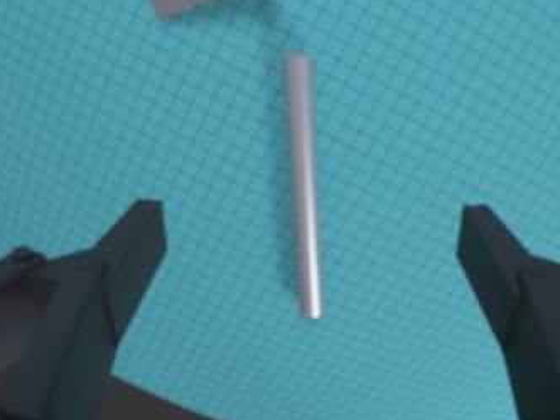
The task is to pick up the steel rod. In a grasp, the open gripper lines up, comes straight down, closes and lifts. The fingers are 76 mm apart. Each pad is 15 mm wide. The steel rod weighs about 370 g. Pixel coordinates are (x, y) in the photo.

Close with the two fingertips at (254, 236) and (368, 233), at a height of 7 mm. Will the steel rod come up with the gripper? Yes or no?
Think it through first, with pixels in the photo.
Way in: clear.
The fingers overlap it by 11 mm from their tips.
Width at the pads: 17 mm
Once gripped, the pads press on it head-on.
Weight: about 370 g
Center of mass: (304, 197), 30 mm horizontally from the middle of where it's gripped
The pads can hold that.
Answer: Yes
